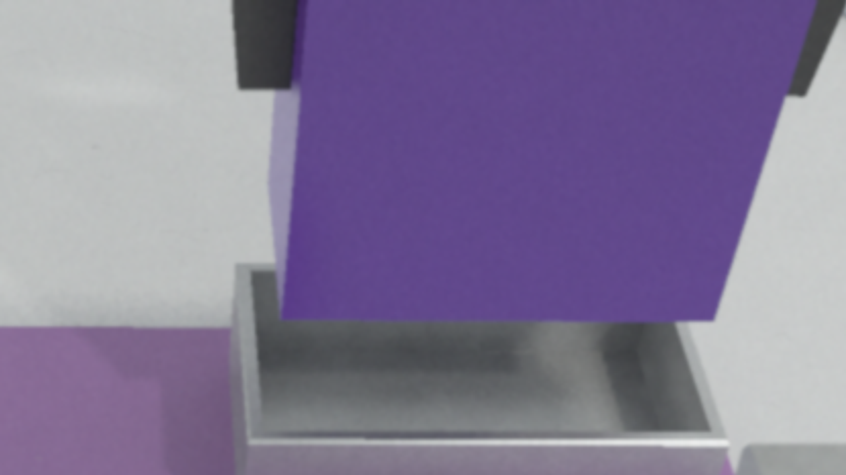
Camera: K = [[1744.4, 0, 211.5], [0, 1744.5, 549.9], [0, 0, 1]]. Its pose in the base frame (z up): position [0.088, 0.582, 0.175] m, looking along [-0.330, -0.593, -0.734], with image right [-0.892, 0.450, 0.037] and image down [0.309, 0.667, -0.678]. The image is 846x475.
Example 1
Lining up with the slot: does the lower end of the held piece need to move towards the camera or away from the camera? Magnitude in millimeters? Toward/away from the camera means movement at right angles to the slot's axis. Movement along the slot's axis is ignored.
0 mm

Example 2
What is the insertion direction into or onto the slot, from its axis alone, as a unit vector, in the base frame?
[0.00, 0.00, -1.00]

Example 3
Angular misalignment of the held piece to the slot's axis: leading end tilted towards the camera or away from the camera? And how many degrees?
0 degrees

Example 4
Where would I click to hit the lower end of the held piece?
(482, 251)

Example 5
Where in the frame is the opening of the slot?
(471, 347)

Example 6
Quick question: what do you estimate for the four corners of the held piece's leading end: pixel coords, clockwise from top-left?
(267, 184), (665, 188), (714, 323), (280, 320)

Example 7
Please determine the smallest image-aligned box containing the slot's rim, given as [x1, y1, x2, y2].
[250, 270, 711, 431]

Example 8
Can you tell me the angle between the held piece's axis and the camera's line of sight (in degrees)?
54 degrees

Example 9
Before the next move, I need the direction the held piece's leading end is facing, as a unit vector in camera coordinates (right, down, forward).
[-0.04, 0.68, 0.73]

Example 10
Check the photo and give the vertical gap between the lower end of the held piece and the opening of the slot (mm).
16 mm

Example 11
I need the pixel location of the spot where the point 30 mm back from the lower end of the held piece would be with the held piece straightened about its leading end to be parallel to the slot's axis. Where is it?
(522, 40)

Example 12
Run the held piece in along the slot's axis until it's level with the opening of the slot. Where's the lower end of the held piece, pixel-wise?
(464, 346)

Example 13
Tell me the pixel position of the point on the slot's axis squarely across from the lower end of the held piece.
(489, 252)
